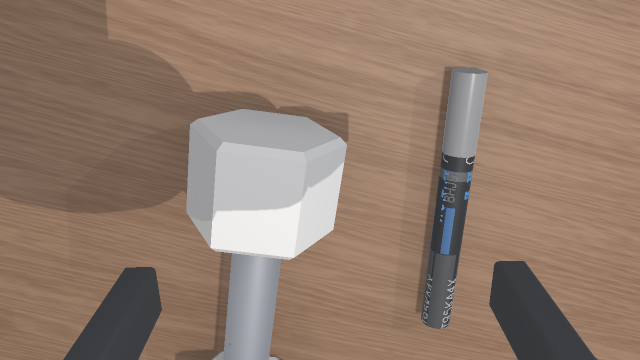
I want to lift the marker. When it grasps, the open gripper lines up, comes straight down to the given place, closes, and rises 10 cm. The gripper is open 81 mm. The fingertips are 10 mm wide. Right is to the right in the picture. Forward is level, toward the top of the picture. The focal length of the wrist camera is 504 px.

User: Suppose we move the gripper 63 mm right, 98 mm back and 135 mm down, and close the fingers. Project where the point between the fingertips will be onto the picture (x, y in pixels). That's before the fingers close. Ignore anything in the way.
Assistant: (433, 298)

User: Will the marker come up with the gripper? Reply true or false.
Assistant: true
